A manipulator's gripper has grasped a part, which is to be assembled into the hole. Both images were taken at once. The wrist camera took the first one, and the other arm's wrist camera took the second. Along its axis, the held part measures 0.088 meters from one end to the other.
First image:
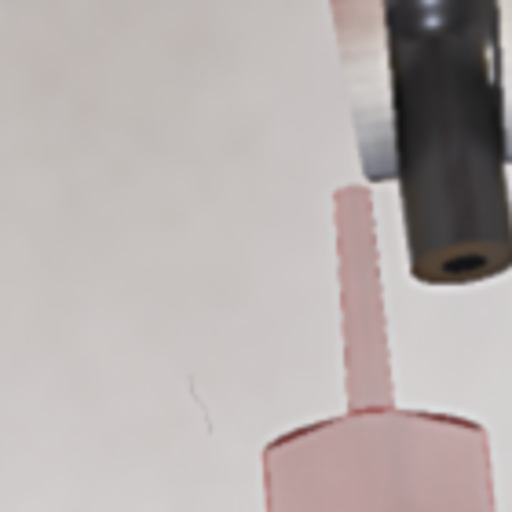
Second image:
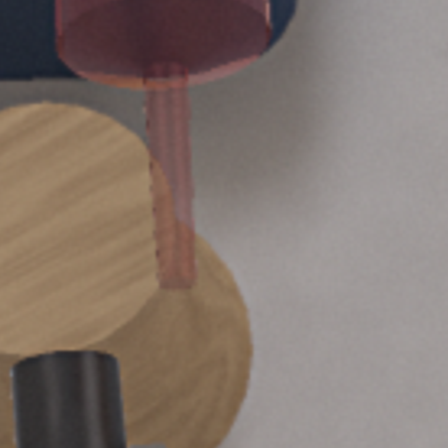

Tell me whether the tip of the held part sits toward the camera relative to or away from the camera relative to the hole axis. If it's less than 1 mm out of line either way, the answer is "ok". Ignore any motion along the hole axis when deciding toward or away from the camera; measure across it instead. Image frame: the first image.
Toward

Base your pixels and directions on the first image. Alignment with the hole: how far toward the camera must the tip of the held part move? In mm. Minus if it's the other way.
-21.3

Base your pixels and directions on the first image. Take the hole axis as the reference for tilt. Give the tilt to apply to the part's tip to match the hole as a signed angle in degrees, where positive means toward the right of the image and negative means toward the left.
-2°

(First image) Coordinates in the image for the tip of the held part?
(352, 193)

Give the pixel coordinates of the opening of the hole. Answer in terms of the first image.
(464, 264)

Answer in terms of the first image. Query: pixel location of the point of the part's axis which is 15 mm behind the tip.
(366, 353)

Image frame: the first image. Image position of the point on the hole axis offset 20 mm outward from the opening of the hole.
(493, 459)

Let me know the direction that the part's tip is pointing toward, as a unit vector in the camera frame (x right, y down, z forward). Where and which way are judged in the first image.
[-0.07, -0.97, 0.23]

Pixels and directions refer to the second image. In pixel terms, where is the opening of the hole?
(64, 367)

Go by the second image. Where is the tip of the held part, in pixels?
(177, 284)

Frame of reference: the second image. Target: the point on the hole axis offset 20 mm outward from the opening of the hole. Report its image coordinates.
(49, 178)

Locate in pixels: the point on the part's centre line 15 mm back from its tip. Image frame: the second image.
(168, 128)

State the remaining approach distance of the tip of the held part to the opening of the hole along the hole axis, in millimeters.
0.2 mm

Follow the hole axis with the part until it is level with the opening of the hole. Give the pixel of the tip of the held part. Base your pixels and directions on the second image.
(177, 286)

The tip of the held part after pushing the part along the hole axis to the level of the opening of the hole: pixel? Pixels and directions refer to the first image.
(351, 190)

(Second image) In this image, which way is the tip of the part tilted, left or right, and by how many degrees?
Left, 2 degrees

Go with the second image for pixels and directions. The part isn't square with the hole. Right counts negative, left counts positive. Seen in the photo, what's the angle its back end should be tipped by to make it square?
2°
